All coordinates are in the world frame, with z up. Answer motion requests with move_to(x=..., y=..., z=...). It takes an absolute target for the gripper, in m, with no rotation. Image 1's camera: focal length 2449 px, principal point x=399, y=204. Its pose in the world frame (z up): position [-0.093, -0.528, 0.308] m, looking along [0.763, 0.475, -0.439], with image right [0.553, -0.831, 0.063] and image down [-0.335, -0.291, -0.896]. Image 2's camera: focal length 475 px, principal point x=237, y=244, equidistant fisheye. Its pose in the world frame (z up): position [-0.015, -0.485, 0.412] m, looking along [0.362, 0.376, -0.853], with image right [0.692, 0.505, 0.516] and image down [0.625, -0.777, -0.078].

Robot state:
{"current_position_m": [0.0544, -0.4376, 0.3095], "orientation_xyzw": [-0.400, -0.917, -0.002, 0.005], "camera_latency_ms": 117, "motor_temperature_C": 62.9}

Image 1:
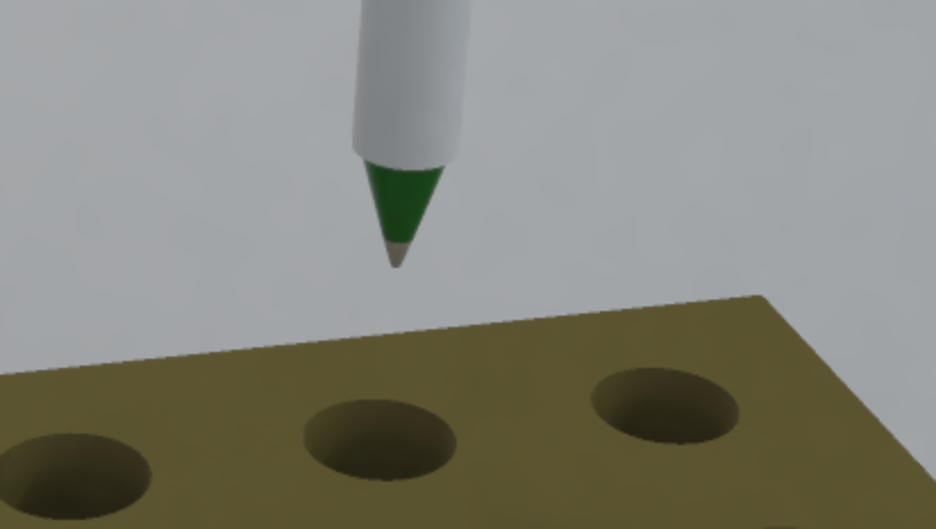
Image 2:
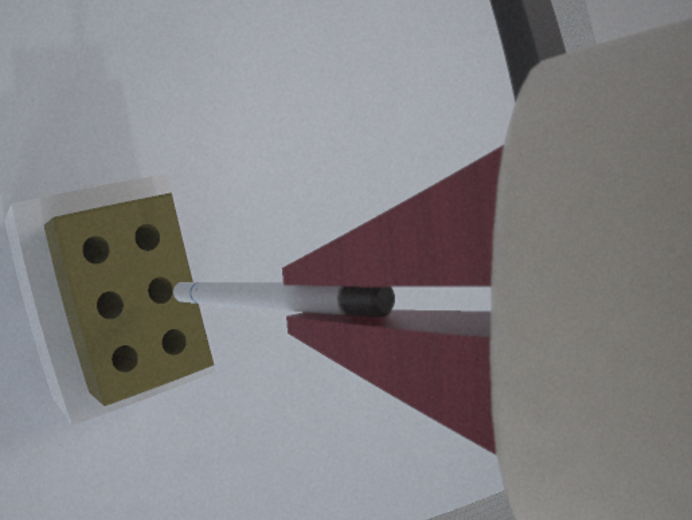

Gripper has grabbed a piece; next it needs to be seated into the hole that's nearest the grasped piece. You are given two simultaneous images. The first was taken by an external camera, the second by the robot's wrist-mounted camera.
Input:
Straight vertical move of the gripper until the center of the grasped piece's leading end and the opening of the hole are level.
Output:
move_to(x=0.0544, y=-0.4376, z=0.2927)
